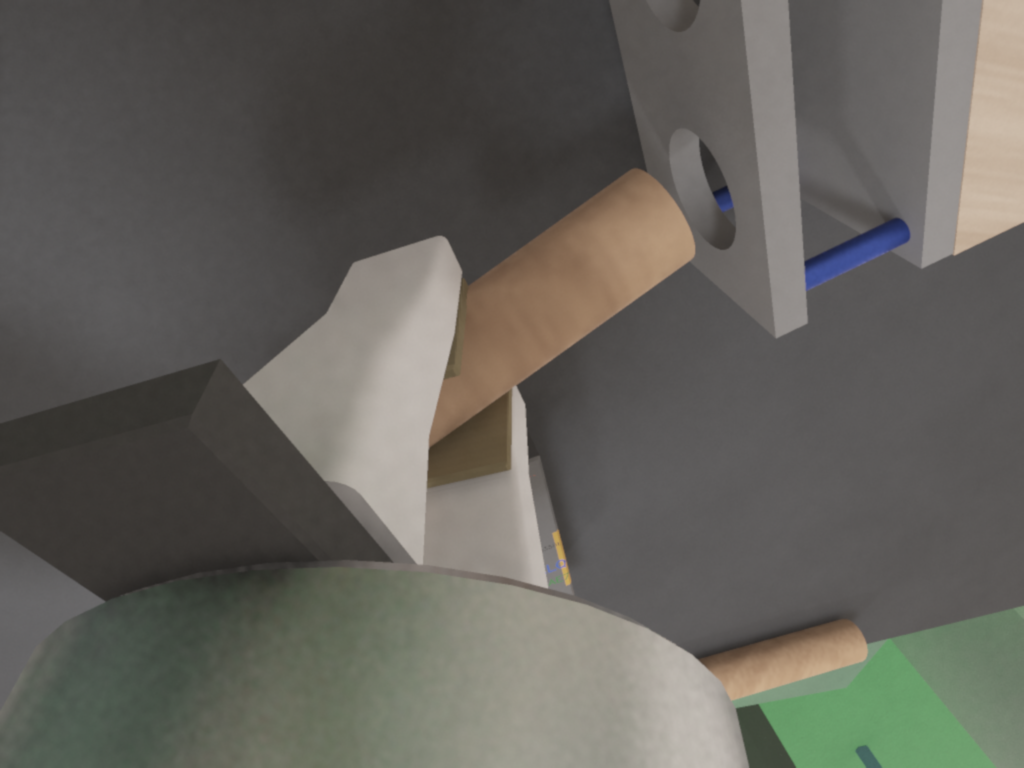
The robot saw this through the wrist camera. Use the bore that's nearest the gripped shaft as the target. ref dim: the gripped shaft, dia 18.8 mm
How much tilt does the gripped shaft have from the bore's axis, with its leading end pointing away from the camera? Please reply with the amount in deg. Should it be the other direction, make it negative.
2

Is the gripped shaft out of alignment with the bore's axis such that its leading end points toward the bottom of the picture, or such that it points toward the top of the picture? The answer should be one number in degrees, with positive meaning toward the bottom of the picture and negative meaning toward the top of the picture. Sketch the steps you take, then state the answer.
Leading end at [660, 215]
30 mm back along its center line: [520, 315]
If it were straight, that would be at [505, 289]
The difference has a component of 29.9 px toward the bottom of the picture
At about 5.78 px/mm, that's 29.9 / 5.78 = 5.2 mm
Its tail end leans asin(5.2 / 30) = 10° that way, so its leading end points toward the top of the picture
Final answer: -10

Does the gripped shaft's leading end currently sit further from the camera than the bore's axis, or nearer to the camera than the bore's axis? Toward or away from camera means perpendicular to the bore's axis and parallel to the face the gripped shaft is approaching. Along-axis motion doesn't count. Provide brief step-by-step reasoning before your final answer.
Leading end at [660, 215], bore at [700, 191]
Gap along the axis ≈ 10.0 mm
Pushed straight in, it lands at [711, 190]
Its miss has a component of 10.2 px nearer to the camera
Scale that way ≈ 2.2 px/mm
Offset = 10.2 / 2.2 = 4.6 mm
Final answer: nearer
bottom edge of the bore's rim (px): [725, 249]
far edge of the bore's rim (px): [680, 200]
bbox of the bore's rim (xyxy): [669, 128, 735, 249]
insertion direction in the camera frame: [0.90, -0.43, 0.00]
